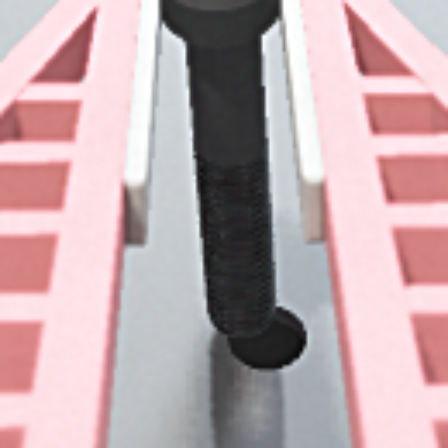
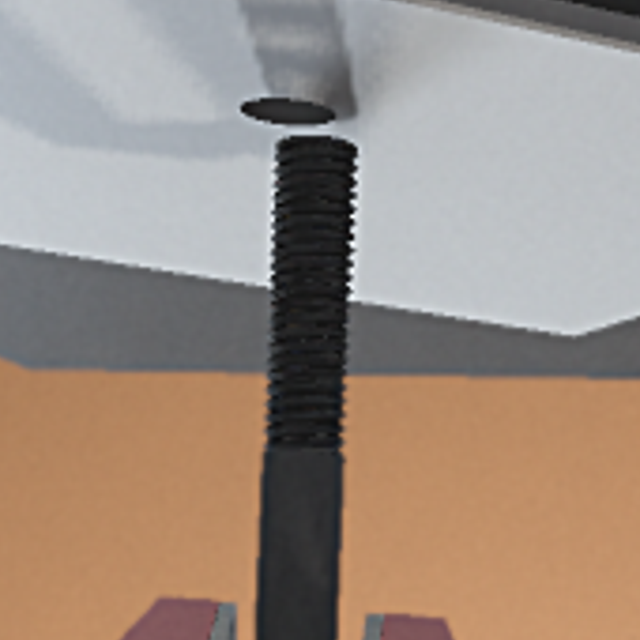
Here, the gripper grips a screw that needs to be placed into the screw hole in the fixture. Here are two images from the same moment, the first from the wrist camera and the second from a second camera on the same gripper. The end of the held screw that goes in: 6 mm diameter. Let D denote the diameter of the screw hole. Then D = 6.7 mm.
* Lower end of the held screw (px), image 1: (242, 311)
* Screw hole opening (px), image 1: (267, 337)
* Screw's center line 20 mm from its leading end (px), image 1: (231, 152)
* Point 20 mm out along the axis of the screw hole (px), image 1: (265, 180)
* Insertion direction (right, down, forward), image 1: [0.03, 0.78, 0.63]
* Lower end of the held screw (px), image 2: (317, 145)
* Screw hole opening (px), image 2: (288, 112)
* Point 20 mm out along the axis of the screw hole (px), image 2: (267, 398)
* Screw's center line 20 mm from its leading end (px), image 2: (304, 430)
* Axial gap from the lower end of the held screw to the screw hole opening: 2 mm
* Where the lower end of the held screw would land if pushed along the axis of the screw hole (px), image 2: (318, 120)
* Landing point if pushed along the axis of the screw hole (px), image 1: (242, 324)
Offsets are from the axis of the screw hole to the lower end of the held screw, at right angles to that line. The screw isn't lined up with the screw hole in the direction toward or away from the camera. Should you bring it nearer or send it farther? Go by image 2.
Nearer
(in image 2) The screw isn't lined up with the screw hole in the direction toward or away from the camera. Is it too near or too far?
Too far
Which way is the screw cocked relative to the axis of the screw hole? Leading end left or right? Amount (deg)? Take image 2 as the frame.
1.6° left
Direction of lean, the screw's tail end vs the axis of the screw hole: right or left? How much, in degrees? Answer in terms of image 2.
1.6° right
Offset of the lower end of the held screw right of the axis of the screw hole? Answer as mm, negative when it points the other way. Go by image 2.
2
